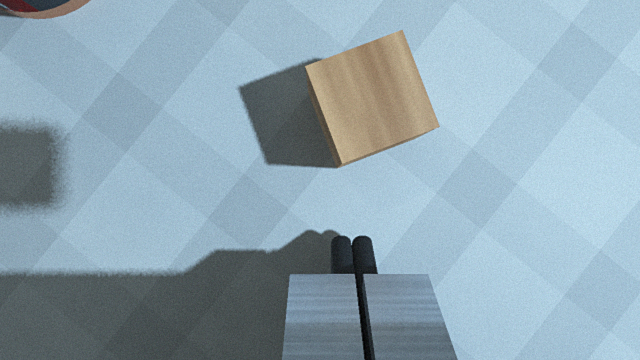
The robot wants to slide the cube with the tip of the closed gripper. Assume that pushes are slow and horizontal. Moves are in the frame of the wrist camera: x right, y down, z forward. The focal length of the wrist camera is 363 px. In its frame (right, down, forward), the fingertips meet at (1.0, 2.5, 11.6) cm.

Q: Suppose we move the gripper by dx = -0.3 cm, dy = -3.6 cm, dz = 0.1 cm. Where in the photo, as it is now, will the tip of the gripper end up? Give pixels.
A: (339, 145)

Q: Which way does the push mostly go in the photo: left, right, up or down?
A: up

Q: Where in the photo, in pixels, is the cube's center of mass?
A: (365, 107)

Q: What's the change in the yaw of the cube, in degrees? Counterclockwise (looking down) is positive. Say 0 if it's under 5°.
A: -24
